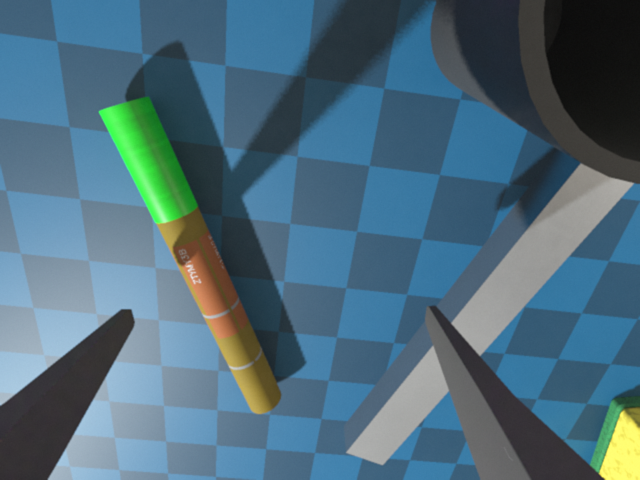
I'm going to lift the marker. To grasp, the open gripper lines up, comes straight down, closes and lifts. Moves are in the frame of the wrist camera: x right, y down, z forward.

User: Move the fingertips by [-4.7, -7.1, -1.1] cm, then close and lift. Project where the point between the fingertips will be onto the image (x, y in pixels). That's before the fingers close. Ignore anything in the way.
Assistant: [135, 105]

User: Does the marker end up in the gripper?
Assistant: Yes.

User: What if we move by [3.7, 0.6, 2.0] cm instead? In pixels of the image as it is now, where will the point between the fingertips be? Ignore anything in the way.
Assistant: [373, 318]

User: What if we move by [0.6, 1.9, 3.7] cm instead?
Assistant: [302, 339]

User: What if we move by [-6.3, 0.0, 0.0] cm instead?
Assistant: [104, 314]

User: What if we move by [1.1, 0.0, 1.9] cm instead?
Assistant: [311, 305]
